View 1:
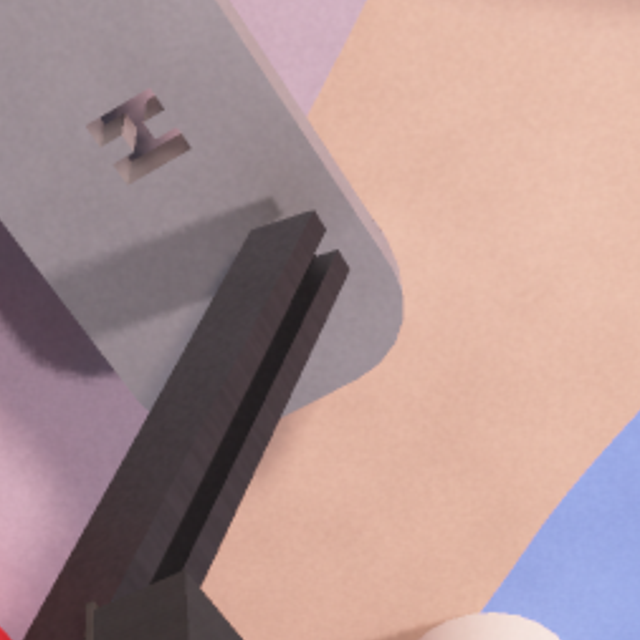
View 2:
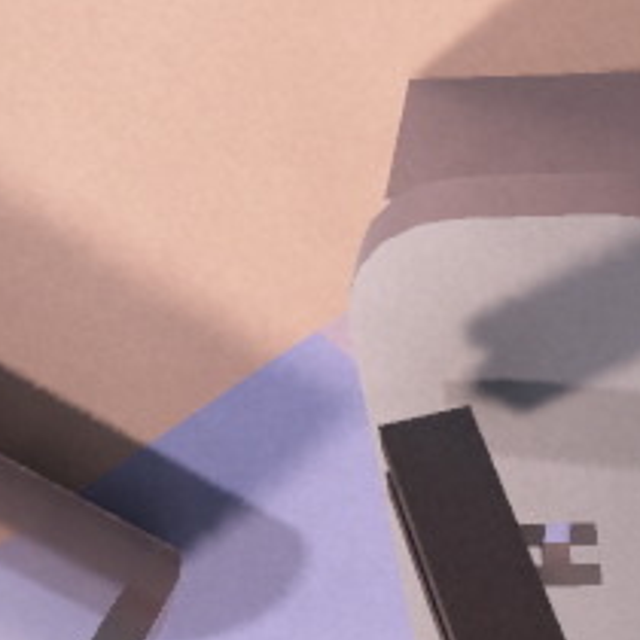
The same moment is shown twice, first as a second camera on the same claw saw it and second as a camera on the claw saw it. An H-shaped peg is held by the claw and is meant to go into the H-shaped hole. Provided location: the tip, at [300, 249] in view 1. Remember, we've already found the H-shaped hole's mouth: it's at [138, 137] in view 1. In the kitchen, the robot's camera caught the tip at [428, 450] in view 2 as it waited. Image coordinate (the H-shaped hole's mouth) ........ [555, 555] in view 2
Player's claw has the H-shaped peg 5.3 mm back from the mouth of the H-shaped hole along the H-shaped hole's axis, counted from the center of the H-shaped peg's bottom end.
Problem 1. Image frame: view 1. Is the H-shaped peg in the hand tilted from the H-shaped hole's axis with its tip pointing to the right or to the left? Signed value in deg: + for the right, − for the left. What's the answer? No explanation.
17

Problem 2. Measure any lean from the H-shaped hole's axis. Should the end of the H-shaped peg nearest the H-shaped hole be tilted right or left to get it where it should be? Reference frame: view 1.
left

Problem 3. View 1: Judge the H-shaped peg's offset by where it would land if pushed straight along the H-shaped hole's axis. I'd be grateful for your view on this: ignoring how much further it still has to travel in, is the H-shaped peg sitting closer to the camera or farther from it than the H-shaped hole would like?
farther

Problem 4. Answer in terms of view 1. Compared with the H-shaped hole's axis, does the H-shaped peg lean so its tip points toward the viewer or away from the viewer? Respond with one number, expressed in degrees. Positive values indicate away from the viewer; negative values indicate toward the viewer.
-10

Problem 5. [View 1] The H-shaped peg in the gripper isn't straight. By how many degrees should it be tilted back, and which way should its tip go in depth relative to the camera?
10°, tip away from the camera

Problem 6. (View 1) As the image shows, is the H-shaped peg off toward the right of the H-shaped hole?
Yes

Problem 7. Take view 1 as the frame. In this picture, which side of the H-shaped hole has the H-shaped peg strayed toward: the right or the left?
It has strayed toward the right.

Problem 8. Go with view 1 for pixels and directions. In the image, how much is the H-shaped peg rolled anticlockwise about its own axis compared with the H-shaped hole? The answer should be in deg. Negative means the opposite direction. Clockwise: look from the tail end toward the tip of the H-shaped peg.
-2
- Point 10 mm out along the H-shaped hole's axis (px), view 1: [132, 177]
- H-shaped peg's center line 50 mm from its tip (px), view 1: [127, 586]
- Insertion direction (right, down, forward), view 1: [0.07, -0.49, 0.87]
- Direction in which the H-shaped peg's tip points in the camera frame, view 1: [0.37, -0.59, 0.72]
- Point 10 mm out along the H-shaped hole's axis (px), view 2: [549, 633]
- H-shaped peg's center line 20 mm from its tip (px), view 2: [490, 612]
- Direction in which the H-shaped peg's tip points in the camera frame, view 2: [-0.34, -0.68, 0.66]
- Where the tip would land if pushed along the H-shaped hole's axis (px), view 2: [434, 410]
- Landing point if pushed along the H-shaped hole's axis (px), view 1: [299, 227]
